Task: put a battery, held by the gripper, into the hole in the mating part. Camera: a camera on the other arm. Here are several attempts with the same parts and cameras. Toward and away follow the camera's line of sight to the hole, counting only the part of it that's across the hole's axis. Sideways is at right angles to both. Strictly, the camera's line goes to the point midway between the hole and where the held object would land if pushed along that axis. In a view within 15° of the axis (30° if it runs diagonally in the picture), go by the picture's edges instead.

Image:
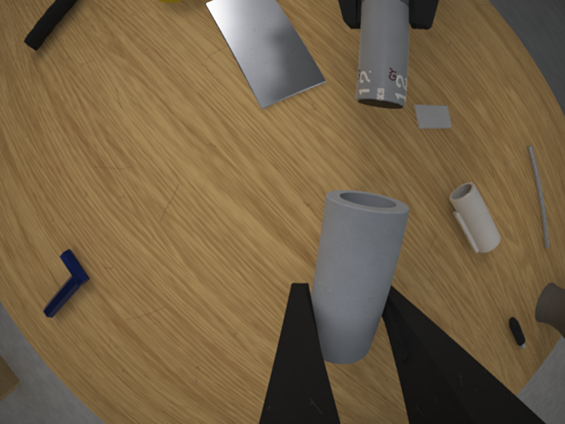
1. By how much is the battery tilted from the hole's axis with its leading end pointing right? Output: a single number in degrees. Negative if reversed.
0
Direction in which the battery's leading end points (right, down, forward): [-0.09, 0.96, 0.28]

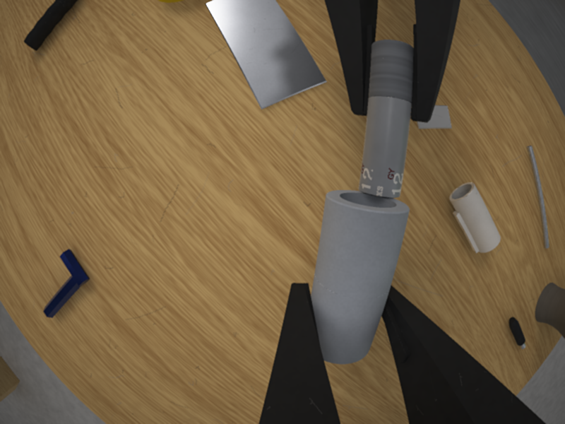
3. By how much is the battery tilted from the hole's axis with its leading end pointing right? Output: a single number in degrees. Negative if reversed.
+1
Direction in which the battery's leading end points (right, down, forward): [-0.08, 0.96, 0.27]

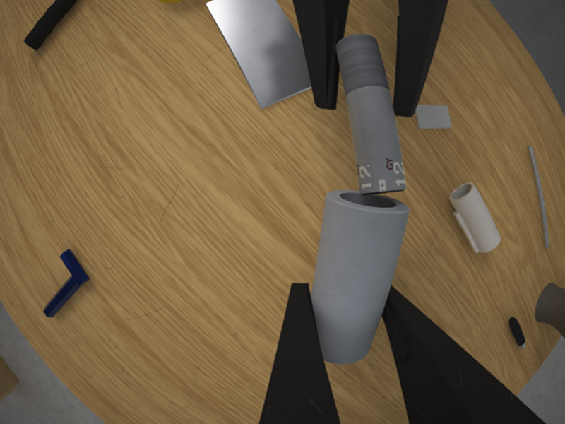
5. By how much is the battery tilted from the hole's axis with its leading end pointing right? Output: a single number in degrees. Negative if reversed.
+16
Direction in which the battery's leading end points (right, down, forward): [0.10, 0.99, 0.00]

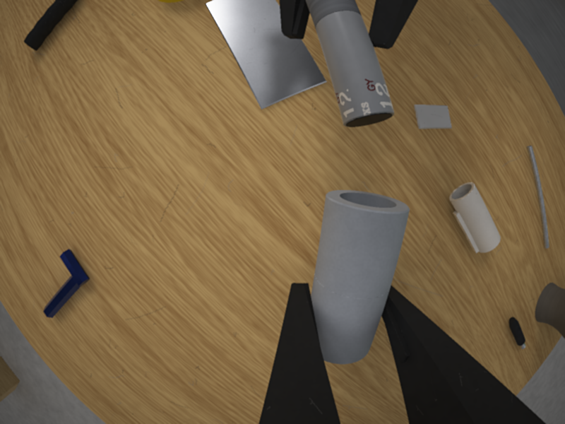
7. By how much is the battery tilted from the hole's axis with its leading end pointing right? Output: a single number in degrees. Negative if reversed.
+20
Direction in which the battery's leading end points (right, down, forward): [0.21, 0.97, 0.06]

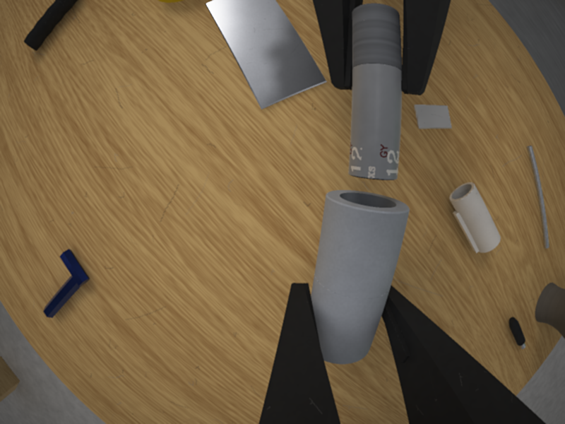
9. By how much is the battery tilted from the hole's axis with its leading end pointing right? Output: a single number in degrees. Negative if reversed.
+4
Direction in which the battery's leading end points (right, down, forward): [-0.04, 0.97, 0.23]

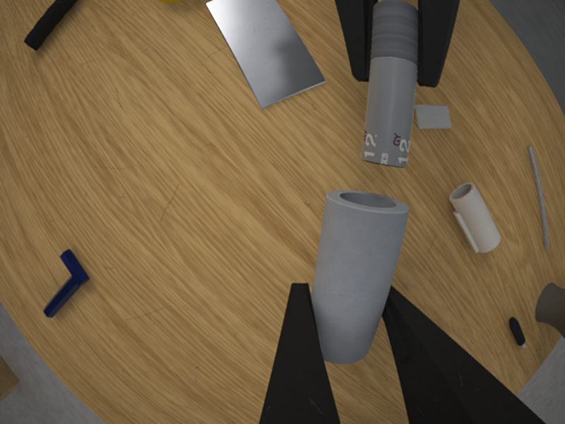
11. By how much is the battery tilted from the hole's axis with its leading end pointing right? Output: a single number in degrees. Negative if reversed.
0
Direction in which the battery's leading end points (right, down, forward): [-0.09, 0.95, 0.28]
